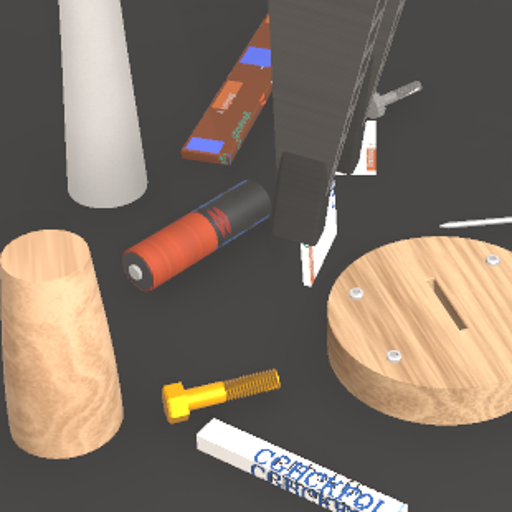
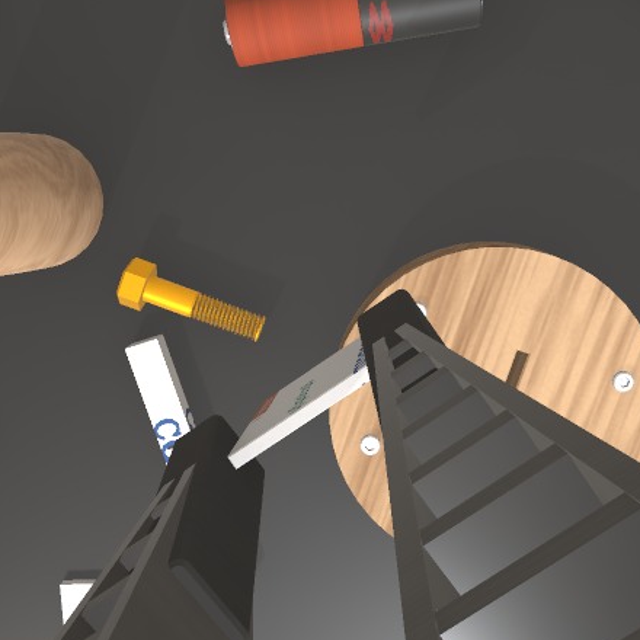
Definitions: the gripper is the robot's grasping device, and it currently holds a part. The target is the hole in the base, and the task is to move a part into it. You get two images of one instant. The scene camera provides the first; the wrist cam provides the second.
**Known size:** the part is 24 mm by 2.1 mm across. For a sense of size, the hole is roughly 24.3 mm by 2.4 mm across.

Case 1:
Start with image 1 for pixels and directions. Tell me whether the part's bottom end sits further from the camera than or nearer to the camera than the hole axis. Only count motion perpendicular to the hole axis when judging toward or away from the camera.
nearer
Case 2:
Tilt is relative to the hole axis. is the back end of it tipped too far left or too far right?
left
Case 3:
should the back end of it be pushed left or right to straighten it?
right
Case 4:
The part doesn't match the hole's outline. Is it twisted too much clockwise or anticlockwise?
clockwise
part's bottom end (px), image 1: [320, 258]
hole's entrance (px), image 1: [446, 303]
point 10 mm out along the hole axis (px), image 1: [448, 276]
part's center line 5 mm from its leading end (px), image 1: [319, 244]
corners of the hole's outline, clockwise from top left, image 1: [426, 279], [434, 277], [467, 327], [459, 329]
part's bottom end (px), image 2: [324, 367]
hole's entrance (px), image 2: [502, 407]
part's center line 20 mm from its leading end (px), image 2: [312, 394]
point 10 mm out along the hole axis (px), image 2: [511, 421]
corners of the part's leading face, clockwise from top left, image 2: [265, 400], [378, 324], [385, 334], [272, 409]
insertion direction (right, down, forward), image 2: [0.02, -0.13, 0.99]
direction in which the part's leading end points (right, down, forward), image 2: [0.07, -0.10, 0.99]
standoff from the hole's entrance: 26 mm
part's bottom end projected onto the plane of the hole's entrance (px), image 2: [330, 338]
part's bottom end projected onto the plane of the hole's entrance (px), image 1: [320, 329]
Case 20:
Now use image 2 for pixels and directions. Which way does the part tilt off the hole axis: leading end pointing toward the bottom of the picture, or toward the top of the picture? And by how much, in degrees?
1° down
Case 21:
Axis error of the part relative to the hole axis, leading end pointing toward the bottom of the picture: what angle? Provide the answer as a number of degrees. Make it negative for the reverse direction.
1
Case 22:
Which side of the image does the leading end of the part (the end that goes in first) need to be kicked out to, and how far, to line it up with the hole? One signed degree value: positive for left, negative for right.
3°
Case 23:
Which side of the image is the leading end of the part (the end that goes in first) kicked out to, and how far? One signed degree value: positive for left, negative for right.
-3°
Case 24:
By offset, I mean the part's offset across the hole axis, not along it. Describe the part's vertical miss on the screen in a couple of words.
Too far up
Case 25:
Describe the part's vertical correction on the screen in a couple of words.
Move it down
